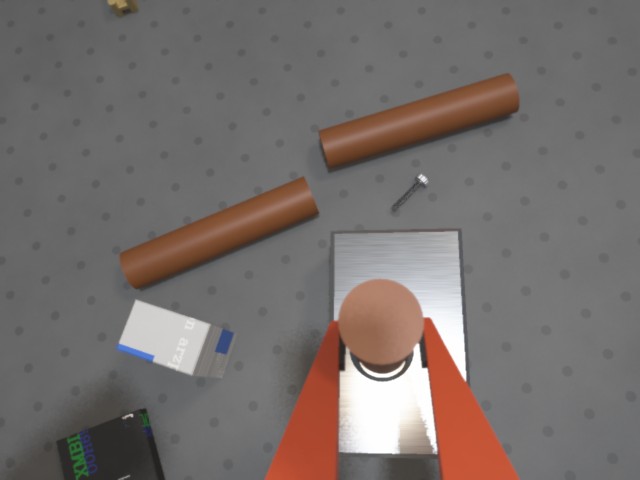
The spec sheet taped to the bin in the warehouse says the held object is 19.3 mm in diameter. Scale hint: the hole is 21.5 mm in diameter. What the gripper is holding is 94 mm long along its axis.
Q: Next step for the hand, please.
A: It's lined up and straight, so push it straight in.
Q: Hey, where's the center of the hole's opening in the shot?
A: (381, 348)
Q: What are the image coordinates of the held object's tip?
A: (381, 348)
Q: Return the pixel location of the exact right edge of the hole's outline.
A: (409, 348)
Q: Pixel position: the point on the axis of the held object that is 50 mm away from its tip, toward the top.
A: (381, 337)
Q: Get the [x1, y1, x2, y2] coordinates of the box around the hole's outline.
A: [354, 321, 409, 376]
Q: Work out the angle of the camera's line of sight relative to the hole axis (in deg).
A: 3.8°
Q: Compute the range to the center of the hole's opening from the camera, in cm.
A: 23.3 cm
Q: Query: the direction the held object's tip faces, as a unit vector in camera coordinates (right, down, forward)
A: [0.11, 0.25, 0.96]
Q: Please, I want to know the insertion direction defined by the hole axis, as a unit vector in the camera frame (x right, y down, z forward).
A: [0.11, 0.25, 0.96]
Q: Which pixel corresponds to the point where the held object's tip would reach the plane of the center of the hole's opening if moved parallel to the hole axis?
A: (381, 349)
